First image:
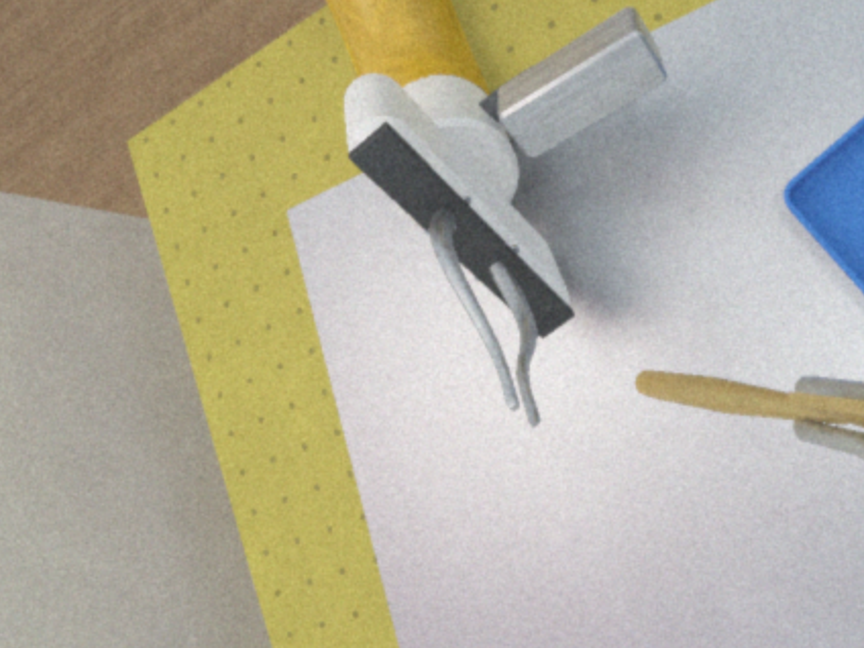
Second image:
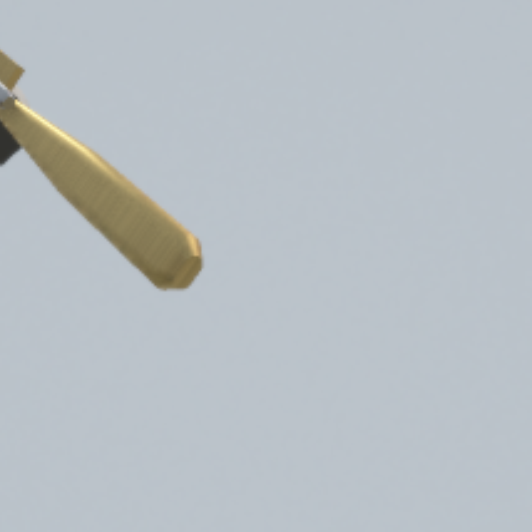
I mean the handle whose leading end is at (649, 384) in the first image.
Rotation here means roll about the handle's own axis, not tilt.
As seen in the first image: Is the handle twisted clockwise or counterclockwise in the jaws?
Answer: clockwise
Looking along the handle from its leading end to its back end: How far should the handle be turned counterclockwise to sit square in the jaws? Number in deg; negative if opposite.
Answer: -15
